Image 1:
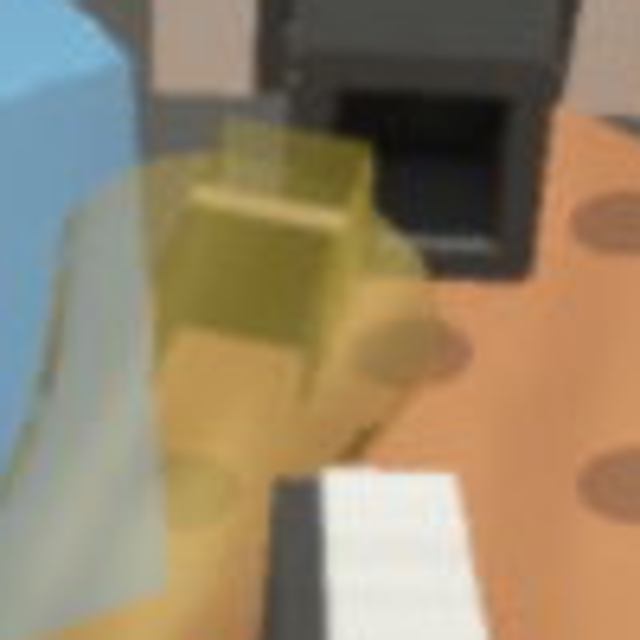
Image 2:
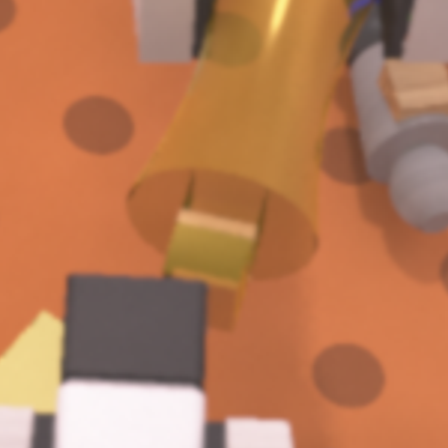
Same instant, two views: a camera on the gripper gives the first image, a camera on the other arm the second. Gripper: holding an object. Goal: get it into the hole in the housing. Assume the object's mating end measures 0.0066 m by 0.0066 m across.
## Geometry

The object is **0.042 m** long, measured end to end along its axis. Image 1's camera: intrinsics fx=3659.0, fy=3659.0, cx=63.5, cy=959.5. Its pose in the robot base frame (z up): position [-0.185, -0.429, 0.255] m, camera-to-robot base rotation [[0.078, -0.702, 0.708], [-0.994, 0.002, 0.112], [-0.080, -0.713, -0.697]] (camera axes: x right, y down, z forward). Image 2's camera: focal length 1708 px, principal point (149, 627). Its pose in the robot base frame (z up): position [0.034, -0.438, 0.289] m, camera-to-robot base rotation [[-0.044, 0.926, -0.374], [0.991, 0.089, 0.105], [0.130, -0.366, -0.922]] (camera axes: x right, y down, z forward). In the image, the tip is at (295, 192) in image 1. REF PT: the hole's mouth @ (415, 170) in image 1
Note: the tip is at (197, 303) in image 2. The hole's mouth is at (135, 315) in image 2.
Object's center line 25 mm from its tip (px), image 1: (140, 545)
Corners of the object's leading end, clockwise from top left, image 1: (228, 115), (374, 143), (361, 267), (219, 238)
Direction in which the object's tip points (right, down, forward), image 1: [0.29, -0.70, 0.66]
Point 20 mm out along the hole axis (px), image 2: (145, 124)
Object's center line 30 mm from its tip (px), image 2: (276, 42)
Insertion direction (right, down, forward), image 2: [-0.04, 0.92, -0.39]
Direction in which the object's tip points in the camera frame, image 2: [-0.25, 0.88, -0.40]
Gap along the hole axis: 2 mm
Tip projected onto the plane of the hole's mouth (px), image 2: (197, 321)
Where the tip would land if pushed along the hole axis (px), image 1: (297, 169)
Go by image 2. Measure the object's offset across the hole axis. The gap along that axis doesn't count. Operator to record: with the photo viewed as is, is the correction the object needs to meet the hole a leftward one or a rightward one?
Leftward
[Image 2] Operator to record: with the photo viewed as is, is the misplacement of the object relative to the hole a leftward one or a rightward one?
Rightward
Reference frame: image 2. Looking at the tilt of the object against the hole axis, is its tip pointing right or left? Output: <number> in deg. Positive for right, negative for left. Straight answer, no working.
-12
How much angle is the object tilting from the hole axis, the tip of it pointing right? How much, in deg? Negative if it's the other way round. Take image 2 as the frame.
-12
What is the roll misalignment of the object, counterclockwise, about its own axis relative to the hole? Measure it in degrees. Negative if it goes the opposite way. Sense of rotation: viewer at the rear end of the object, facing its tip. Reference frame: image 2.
-1
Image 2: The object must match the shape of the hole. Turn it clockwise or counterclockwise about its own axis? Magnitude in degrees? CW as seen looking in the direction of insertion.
Counterclockwise, 1 degree
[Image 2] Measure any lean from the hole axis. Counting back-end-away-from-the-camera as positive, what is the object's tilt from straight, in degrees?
2 degrees
